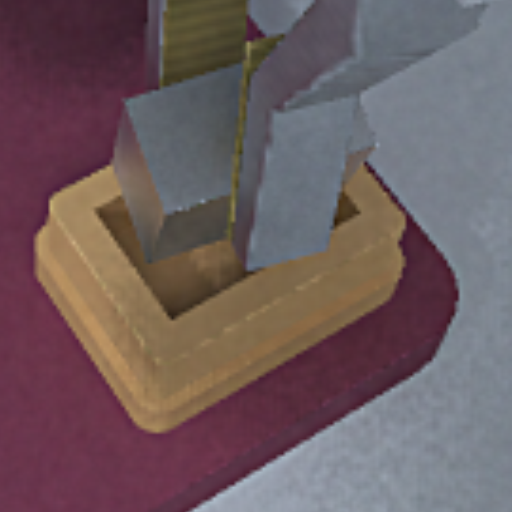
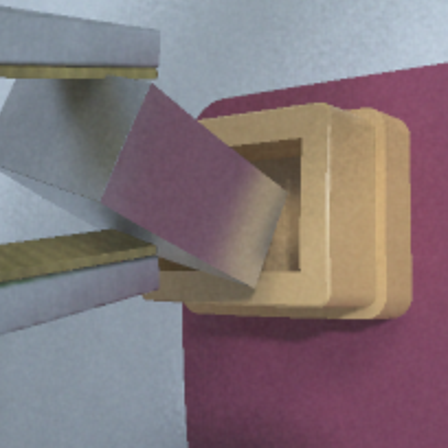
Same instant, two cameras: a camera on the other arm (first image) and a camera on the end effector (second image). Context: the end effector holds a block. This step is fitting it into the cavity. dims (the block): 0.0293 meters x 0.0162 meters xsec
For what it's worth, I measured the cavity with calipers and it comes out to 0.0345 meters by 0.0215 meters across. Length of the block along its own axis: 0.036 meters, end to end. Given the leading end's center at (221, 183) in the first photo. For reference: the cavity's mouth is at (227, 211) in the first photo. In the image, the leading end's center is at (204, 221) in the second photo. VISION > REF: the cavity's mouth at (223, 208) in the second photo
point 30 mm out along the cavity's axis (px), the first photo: (247, 108)
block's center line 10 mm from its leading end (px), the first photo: (228, 168)
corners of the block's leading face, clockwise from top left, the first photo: (111, 164), (293, 104), (331, 203), (147, 264)
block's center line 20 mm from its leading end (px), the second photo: (129, 172)
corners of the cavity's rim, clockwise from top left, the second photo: (161, 154), (301, 137), (300, 271), (156, 270)
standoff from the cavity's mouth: 0.44 cm
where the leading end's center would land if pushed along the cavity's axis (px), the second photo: (222, 224)
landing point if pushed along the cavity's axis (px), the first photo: (218, 197)
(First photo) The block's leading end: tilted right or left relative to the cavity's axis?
left
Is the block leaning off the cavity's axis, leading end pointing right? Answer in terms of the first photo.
no
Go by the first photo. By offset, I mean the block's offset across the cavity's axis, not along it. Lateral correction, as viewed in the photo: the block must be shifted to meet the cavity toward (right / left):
Right
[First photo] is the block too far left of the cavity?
yes
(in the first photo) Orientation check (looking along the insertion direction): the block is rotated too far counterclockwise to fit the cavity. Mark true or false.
False
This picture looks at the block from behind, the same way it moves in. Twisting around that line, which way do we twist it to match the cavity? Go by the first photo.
Counterclockwise.
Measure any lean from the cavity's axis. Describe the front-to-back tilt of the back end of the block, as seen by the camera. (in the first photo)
Leaning toward the camera
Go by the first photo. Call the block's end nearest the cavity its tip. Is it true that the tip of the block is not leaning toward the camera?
Yes
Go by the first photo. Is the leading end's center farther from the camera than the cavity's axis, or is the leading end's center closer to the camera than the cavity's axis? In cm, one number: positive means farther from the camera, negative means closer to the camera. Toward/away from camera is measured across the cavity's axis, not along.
0.21
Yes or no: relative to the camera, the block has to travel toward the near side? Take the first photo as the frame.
Yes
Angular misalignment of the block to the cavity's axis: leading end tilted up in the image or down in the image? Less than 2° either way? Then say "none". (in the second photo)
down
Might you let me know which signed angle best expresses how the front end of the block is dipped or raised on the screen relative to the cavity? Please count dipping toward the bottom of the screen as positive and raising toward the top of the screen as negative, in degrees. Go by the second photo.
+15°
